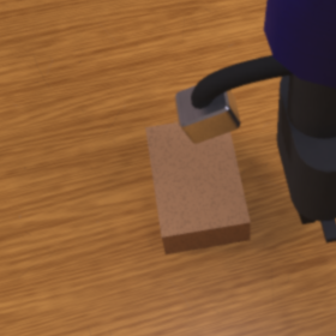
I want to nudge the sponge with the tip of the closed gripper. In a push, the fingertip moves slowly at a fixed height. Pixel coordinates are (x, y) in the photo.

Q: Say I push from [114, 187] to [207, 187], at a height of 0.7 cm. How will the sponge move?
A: It slides along with almost no turn.
